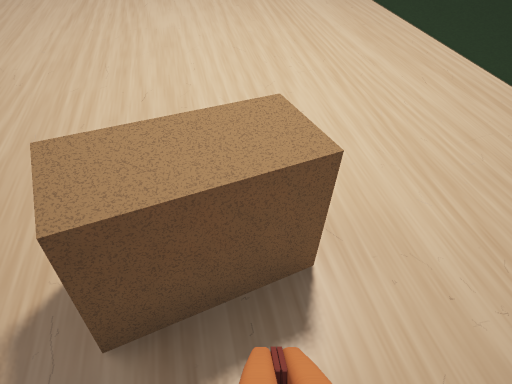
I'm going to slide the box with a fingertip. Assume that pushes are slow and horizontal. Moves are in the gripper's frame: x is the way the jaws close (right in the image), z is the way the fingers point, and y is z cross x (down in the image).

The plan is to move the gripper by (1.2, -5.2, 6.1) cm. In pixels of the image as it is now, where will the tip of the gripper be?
(290, 195)

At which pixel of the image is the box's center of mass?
(196, 215)

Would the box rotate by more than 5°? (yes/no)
yes

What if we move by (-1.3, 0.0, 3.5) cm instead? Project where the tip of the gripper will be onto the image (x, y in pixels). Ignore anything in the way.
(237, 314)

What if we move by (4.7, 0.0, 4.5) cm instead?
(365, 308)

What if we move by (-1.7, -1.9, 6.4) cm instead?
(232, 258)
